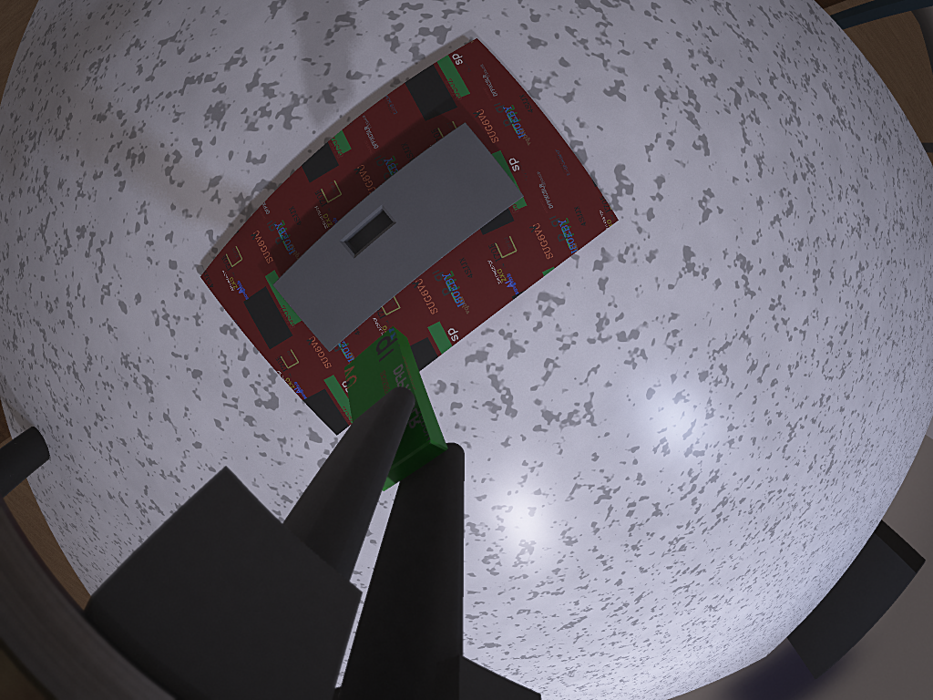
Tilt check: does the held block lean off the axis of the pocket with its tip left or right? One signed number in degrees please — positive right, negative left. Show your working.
Tip at (374, 351)
30 mm back along its center line: (393, 426)
If it were straight, that would be at (354, 390)
The difference has a component of 32.6 px right
At about 3.95 px/mm, that's 32.6 / 3.95 = 8.3 mm
Its tail end leans asin(8.3 / 30) = 16° that way, so its tip points left
Final answer: -16
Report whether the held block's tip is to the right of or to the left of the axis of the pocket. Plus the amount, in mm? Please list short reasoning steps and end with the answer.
Tip at (374, 351), pocket at (367, 231)
Gap along the axis ≈ 54.6 mm
Pushed straight in, it lands at (395, 315)
Its miss has a component of 24.7 px right
Scale that way ≈ 2.2 px/mm
Offset = 24.7 / 2.2 = 11.2 mm
Final answer: right, 11.2 mm
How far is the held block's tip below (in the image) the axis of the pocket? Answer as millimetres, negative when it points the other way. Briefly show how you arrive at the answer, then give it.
Tip at (374, 351), pocket at (367, 231)
Gap along the axis ≈ 54.6 mm
Pushed straight in, it lands at (395, 315)
Its miss has a component of 85.0 px toward the bottom of the picture
Scale that way ≈ 2.22 px/mm
Offset = 85.0 / 2.22 = 38.3 mm
Final answer: 38.3
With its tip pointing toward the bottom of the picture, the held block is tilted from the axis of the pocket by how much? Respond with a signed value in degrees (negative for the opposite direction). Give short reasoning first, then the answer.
Tip at (374, 351)
30 mm back along its center line: (393, 426)
If it were straight, that would be at (354, 390)
The difference has a component of 42.7 px toward the bottom of the picture
At about 3.64 px/mm, that's 42.7 / 3.64 = 11.7 mm
Its tail end leans asin(11.7 / 30) = 23° that way, so its tip points toward the top of the picture
Final answer: -23
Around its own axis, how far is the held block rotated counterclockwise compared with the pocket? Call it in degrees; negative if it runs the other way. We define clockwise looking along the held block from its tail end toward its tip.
1
